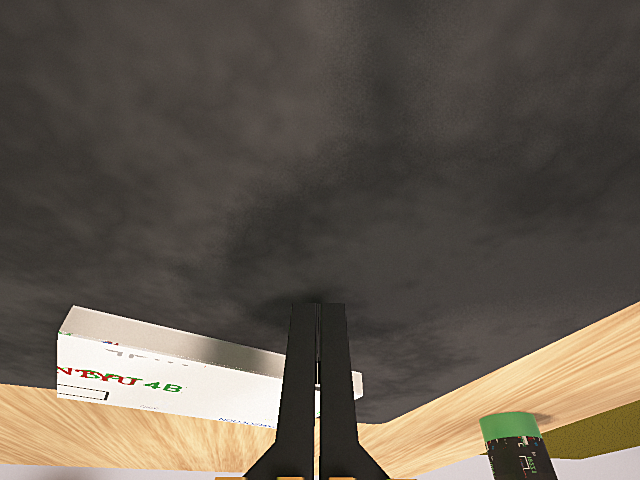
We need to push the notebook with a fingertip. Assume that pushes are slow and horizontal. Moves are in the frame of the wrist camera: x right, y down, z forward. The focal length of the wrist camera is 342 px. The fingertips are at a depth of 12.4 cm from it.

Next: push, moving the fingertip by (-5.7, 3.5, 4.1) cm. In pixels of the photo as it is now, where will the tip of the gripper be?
(201, 371)

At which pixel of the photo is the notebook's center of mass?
(209, 385)

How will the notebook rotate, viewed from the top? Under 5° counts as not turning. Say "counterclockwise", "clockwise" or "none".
counterclockwise

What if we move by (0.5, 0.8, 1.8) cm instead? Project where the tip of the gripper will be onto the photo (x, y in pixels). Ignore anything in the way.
(330, 327)

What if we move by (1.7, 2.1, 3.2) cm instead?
(356, 347)
